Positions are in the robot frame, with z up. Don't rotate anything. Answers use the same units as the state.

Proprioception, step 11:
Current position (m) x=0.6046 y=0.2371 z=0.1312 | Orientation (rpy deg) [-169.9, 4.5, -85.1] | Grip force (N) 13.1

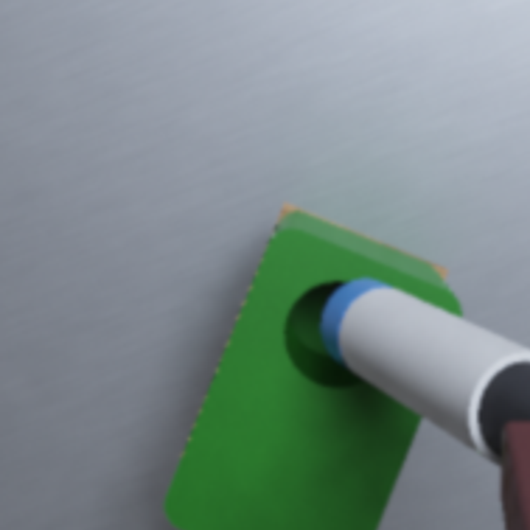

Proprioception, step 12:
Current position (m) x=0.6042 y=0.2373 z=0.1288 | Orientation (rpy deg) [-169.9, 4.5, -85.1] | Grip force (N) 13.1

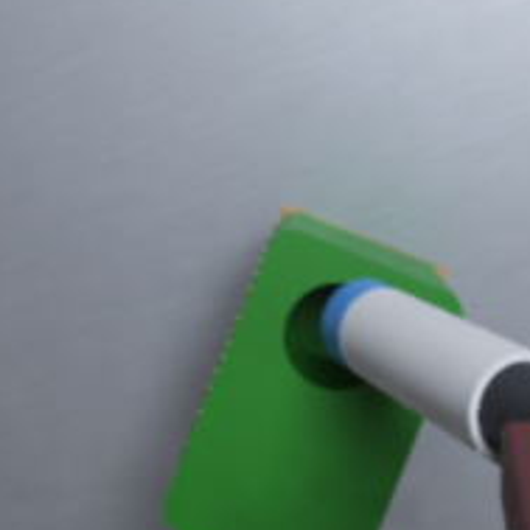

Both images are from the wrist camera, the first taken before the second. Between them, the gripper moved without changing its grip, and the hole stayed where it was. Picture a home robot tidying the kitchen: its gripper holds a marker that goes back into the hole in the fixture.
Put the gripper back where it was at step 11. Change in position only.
x=0.0004 y=-0.0002 z=0.0024
